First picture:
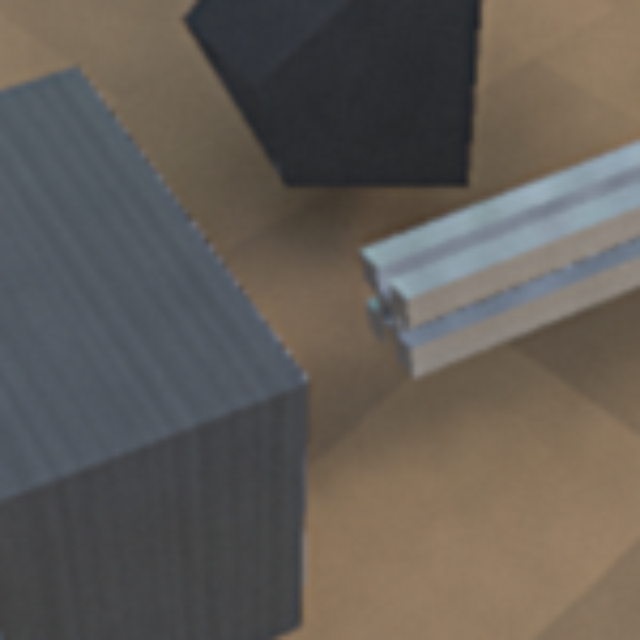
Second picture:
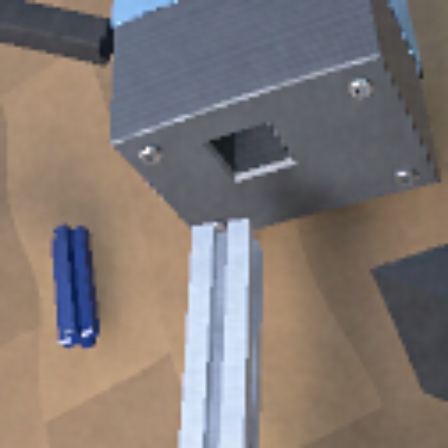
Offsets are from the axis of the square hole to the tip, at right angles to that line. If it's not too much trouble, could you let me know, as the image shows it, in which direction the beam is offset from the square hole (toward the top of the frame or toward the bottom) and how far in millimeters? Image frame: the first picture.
Toward the bottom of the frame, 4 mm
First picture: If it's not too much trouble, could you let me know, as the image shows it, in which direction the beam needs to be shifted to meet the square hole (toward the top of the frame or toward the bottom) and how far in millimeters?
Toward the top of the frame, 4 mm
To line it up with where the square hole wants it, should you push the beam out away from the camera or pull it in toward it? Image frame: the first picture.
Push out
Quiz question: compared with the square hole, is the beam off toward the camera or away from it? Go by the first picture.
Toward it
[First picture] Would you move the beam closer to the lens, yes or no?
No
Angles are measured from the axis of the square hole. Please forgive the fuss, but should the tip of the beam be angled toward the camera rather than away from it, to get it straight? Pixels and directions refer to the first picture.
Yes
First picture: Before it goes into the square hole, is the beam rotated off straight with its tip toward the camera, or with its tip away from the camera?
It's rotated with its tip away from the camera.
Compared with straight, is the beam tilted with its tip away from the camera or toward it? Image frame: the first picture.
It's tilted with its tip away from the camera.
